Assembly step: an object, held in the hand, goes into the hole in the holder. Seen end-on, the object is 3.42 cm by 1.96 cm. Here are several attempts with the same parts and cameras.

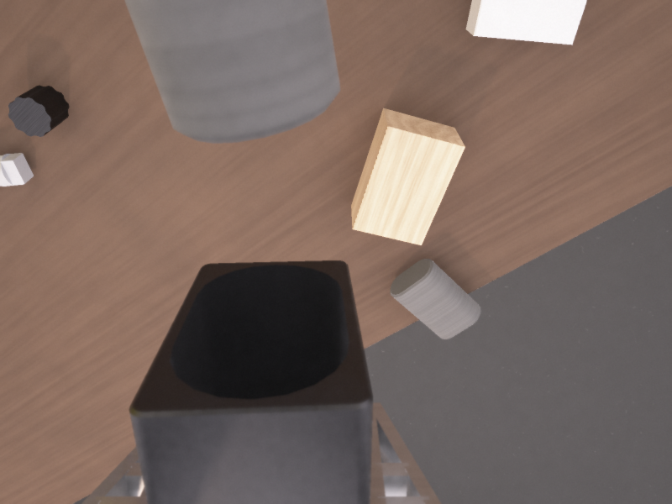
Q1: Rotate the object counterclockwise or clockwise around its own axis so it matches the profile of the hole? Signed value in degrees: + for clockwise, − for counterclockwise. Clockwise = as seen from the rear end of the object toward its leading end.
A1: 6.7
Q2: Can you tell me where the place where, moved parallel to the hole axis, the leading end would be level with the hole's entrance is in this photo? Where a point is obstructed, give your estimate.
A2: (268, 305)
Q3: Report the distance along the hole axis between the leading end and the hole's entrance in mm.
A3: 31 mm

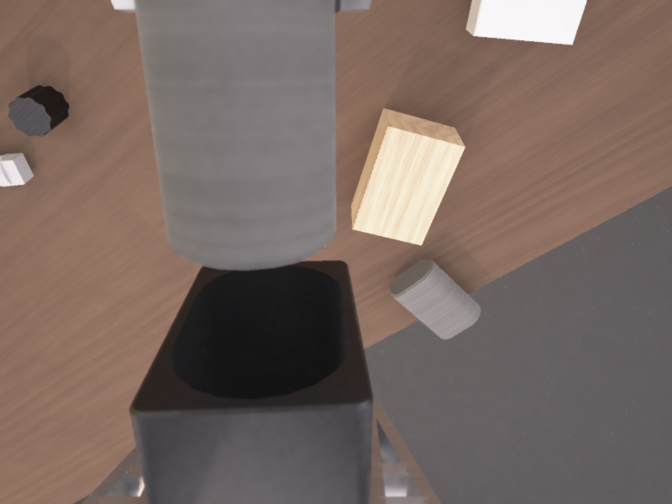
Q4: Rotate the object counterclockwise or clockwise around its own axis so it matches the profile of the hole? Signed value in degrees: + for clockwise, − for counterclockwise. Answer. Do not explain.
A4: 0.0
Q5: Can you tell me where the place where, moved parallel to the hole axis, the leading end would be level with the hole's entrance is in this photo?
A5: (266, 315)
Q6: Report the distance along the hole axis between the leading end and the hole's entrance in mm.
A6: 14 mm

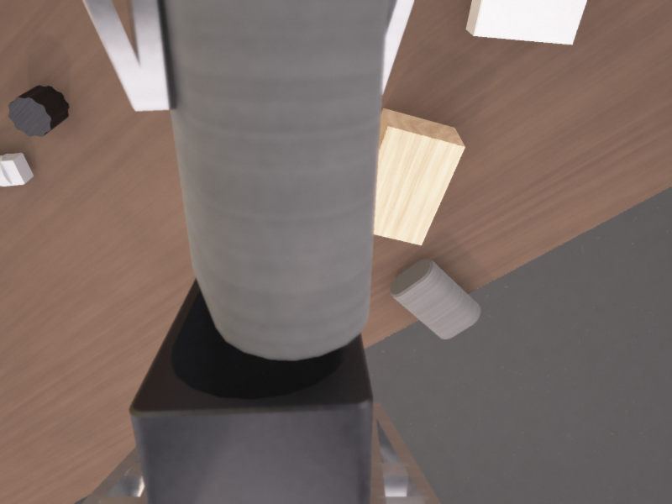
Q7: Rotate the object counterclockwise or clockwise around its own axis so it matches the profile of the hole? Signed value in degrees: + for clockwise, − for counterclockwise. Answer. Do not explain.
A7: 21.9
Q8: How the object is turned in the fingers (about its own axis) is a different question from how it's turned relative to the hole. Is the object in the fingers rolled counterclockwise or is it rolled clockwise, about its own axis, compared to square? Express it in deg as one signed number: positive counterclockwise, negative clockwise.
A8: 0.1
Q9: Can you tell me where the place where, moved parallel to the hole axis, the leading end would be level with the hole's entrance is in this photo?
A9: (276, 316)
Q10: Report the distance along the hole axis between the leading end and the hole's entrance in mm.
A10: 5 mm

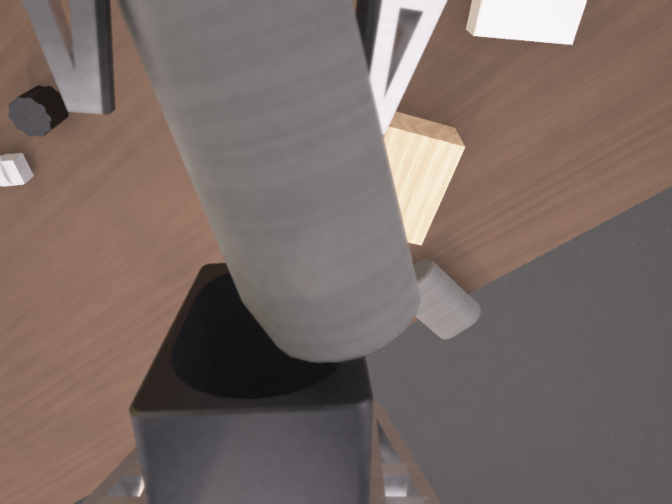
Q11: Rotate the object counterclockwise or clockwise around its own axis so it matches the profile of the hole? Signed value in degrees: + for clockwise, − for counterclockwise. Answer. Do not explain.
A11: 24.2
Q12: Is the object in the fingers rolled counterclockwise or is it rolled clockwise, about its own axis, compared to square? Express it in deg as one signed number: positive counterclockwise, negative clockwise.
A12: 9.8
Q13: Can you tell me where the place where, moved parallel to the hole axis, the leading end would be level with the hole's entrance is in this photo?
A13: (323, 315)
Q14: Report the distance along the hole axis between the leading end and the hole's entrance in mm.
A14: 3 mm

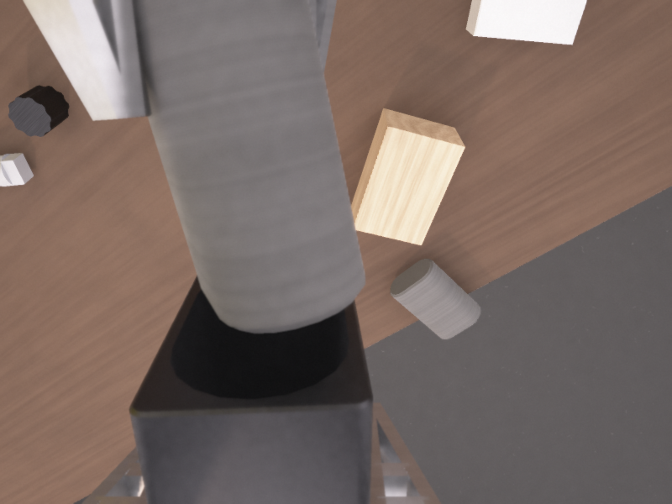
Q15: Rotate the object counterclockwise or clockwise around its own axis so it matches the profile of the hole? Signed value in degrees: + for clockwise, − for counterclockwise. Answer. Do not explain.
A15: 21.7
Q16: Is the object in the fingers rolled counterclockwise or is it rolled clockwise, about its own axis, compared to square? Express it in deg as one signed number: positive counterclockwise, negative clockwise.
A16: -31.2
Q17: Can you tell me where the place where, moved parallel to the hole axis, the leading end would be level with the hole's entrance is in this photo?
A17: (279, 309)
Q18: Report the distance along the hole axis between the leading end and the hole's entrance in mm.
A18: 4 mm

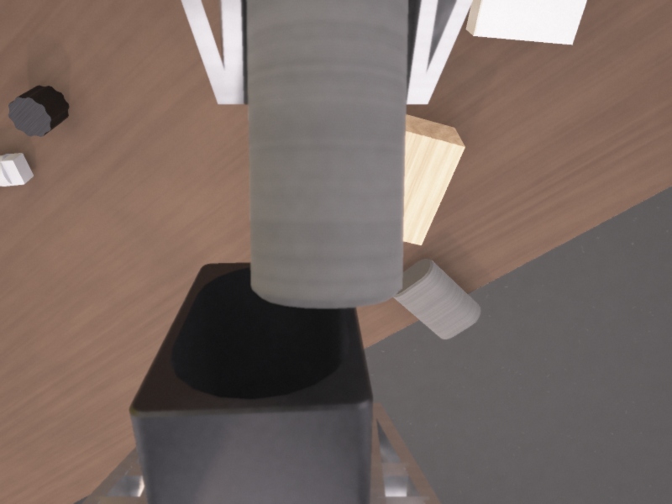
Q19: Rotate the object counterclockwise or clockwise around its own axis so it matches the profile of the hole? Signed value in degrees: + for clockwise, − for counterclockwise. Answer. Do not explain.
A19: 0.5
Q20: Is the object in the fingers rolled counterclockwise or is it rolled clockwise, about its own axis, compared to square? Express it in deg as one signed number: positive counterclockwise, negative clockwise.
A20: -11.5
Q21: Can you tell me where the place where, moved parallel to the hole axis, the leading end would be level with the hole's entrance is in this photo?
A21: (325, 308)
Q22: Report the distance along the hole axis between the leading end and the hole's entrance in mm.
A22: 4 mm

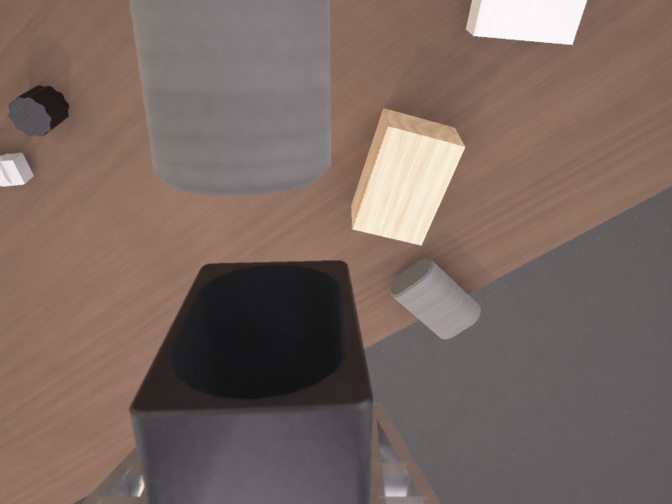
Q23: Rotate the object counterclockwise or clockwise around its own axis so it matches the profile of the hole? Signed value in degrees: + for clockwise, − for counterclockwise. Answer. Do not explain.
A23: 0.0
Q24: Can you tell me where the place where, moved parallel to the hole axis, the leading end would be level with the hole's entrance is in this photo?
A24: (262, 314)
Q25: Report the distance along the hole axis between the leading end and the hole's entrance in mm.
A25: 22 mm

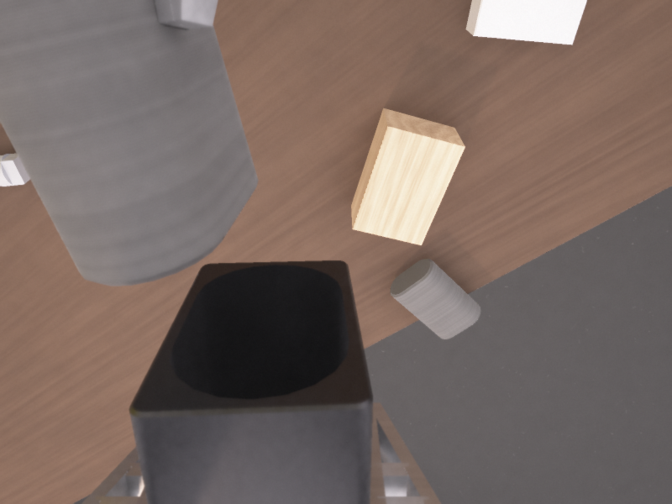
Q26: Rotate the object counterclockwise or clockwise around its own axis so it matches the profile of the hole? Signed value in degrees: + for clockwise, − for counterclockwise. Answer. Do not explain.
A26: -9.9
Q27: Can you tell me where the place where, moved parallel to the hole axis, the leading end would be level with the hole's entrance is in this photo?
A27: (191, 301)
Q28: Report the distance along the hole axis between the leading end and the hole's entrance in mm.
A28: 12 mm
